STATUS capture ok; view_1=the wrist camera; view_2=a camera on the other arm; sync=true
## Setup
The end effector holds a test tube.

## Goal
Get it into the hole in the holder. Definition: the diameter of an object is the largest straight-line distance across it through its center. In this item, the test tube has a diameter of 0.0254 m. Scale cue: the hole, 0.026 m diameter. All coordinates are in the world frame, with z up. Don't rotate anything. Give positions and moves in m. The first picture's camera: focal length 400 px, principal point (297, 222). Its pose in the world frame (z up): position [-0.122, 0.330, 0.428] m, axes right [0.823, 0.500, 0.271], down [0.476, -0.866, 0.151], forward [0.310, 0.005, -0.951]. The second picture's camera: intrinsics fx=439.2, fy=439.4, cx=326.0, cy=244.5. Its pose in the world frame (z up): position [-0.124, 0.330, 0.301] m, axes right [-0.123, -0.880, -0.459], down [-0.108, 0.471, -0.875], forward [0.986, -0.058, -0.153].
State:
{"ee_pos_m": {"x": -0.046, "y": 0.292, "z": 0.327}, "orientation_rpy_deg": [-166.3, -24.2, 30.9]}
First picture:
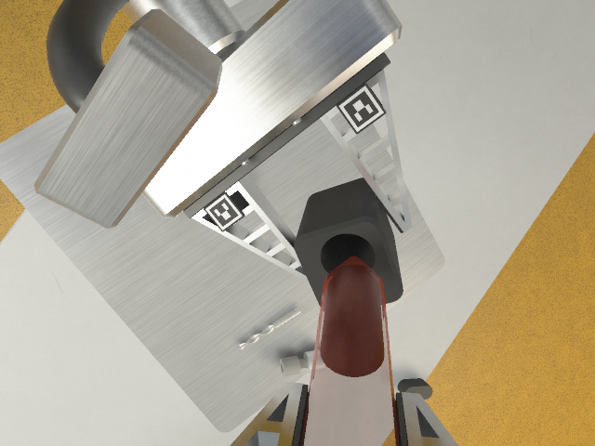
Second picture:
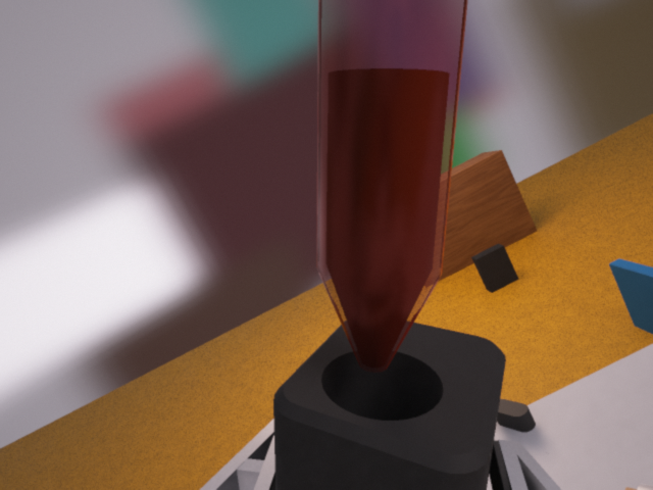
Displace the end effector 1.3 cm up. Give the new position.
{"x": -0.046, "y": 0.292, "z": 0.340}
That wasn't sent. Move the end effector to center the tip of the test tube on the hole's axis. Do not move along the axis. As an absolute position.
{"x": -0.049, "y": 0.291, "z": 0.326}
